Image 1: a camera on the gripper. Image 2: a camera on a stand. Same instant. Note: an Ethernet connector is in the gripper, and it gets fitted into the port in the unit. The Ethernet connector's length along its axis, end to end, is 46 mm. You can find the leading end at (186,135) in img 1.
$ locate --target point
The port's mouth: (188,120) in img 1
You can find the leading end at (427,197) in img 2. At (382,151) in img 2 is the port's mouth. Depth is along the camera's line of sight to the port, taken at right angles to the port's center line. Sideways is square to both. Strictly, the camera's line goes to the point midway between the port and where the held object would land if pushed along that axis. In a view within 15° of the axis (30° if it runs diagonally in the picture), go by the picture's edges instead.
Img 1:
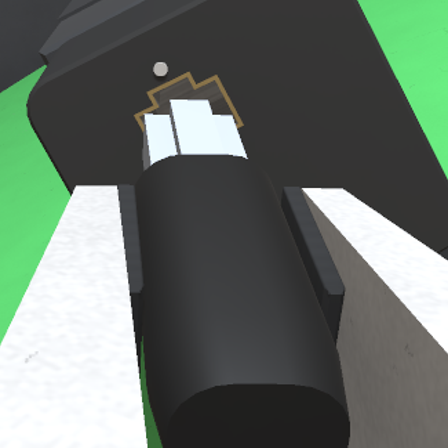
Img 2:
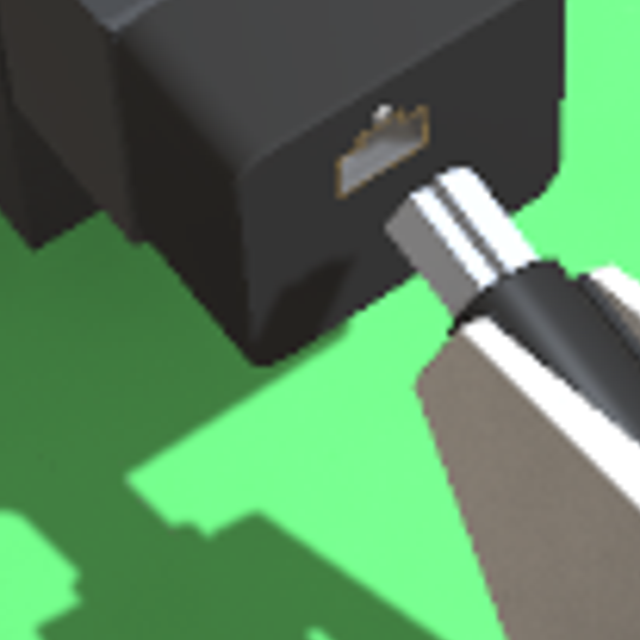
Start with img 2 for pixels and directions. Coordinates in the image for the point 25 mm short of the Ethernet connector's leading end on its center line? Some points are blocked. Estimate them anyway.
(549,357)

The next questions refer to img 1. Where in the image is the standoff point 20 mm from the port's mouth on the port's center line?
(191,174)

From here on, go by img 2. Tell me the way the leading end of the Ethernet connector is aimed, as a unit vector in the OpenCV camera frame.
[-0.59, -0.78, 0.22]

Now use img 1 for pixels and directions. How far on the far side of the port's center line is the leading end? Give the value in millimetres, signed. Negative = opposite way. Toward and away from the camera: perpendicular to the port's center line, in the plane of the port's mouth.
-1

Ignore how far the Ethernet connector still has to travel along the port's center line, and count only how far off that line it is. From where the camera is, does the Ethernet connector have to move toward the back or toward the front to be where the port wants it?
back

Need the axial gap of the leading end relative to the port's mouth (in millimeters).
9 mm

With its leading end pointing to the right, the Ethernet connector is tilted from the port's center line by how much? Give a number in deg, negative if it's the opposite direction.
-5

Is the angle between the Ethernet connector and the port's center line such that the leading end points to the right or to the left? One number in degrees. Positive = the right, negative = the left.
-5

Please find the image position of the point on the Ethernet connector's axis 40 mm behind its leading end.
(242,377)

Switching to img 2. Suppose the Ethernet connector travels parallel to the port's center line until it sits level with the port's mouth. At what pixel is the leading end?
(382,147)

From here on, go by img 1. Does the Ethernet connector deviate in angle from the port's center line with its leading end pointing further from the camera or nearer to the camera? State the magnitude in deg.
nearer, 11°

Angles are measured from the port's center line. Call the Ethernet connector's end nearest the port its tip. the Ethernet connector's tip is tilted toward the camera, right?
yes

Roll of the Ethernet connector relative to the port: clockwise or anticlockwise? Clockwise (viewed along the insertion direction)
clockwise

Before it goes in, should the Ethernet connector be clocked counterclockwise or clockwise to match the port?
counterclockwise

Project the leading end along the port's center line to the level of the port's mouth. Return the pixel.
(185,113)

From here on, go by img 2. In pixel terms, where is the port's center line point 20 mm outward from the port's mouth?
(480,262)

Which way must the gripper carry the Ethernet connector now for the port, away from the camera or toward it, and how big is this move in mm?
Away from the camera, 1 mm.

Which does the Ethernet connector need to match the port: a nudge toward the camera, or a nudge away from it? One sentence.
It needs a nudge away from the camera.
